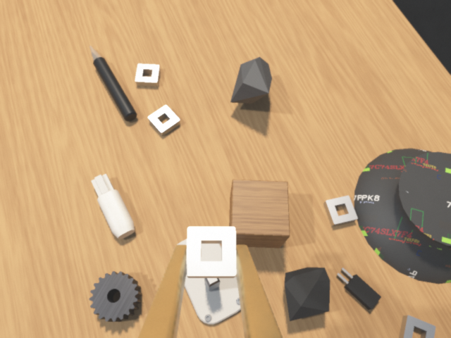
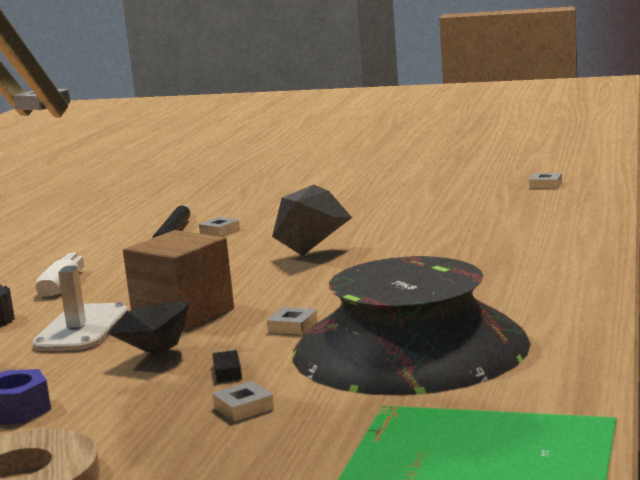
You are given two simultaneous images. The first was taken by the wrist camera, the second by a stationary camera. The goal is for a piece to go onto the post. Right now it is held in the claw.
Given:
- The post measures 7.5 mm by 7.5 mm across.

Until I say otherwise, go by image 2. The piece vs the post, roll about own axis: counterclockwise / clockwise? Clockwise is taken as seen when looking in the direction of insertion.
clockwise

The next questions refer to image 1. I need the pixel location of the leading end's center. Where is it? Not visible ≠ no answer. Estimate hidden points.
(211, 253)

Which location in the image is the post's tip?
(211, 278)

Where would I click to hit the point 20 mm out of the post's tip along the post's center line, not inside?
(211, 273)

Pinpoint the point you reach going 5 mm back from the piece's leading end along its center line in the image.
(211, 251)

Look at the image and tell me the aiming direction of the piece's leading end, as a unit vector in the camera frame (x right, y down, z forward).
[-0.04, 0.40, 0.92]

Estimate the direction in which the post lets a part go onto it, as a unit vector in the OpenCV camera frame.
[-0.04, 0.40, 0.92]

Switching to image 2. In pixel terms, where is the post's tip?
(67, 267)

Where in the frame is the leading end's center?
(43, 106)

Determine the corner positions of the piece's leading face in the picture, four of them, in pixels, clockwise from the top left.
(14, 109), (45, 102), (71, 103), (41, 110)

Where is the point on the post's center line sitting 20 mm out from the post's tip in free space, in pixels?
(61, 227)

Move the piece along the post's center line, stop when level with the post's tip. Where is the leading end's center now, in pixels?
(67, 267)

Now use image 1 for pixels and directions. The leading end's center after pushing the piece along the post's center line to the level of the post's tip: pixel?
(211, 278)

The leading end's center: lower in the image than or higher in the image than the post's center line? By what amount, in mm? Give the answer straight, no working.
0.0 mm
